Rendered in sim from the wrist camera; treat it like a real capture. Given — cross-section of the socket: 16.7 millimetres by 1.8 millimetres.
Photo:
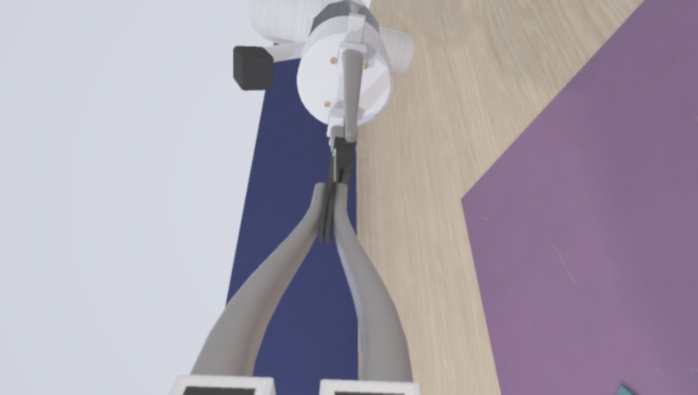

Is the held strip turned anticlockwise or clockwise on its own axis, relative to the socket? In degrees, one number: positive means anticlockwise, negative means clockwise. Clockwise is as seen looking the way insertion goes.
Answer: +9
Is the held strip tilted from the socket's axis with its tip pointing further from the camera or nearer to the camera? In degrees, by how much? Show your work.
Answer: Tip at (334, 165)
30 mm back along its center line: (330, 191)
If it were straight, that would be at (333, 207)
The difference has a component of 14.4 px nearer to the camera
At about 2.02 px/mm, that's 14.4 / 2.02 = 7.1 mm
Its rear end leans asin(7.1 / 30) = 14° that way, so its tip points further from the camera
Answer: 14° further
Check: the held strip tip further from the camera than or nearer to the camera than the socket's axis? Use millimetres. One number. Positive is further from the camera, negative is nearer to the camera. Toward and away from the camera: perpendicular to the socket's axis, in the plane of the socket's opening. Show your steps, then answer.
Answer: Tip at (334, 165), socket at (339, 183)
Gap along the axis ≈ 2.0 mm
Pushed straight in, it lands at (334, 163)
Its miss has a component of 20.1 px nearer to the camera
Scale that way ≈ 1.75 px/mm
Offset = 20.1 / 1.75 = 11.5 mm
Answer: -11.5
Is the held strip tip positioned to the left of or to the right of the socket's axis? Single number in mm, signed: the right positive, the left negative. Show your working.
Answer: Tip at (334, 165), socket at (339, 183)
Gap along the axis ≈ 2.0 mm
Pushed straight in, it lands at (334, 163)
Its miss has a component of 5.4 px to the left
Scale that way ≈ 2.12 px/mm
Offset = 5.4 / 2.12 = 2.5 mm
Answer: -2.5
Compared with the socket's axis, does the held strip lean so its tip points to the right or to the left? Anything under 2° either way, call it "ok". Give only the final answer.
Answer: Right
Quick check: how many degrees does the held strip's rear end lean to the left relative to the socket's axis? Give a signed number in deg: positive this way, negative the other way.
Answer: +3
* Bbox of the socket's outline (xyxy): [335, 168, 344, 197]
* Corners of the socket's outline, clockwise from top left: (340, 168), (344, 169), (339, 197), (335, 196)
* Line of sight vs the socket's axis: 36°
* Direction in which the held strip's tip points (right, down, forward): [0.02, -0.41, 0.91]
